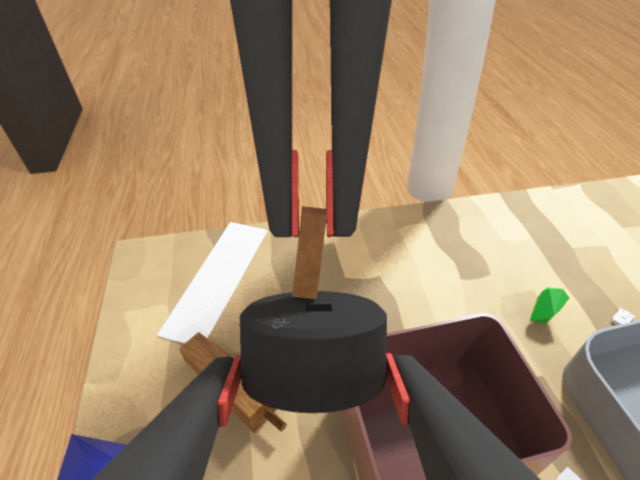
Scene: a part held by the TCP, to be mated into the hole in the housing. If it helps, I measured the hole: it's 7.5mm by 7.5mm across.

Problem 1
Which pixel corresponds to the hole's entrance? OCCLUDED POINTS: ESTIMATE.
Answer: (318, 307)
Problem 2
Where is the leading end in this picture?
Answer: (304, 292)
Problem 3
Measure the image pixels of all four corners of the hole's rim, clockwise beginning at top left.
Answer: (305, 303), (331, 303), (332, 311), (304, 311)
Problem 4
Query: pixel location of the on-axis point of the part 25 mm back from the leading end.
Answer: (314, 212)
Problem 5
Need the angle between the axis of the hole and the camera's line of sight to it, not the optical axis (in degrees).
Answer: 74 deg
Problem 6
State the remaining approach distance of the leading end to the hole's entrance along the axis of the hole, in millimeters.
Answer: 1.9 mm
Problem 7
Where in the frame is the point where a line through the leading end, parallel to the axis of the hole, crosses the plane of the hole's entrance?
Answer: (304, 298)
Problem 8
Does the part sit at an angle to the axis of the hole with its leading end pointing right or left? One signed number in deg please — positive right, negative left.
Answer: -7
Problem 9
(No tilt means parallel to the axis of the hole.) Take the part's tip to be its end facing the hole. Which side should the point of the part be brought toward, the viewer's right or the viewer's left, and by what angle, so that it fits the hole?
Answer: The viewer's right, 7°
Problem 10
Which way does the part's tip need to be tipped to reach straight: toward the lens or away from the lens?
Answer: Toward the lens, by 11°.
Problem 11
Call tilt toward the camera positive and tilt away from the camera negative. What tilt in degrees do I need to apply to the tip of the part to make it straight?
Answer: +11°
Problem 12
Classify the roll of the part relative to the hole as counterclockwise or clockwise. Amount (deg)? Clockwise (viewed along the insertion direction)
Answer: 0 deg
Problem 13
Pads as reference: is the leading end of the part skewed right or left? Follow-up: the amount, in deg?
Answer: left, 7 deg
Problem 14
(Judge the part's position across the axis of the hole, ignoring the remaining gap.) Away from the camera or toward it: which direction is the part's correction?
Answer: Toward the camera.
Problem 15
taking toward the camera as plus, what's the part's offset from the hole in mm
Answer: -9.5 mm
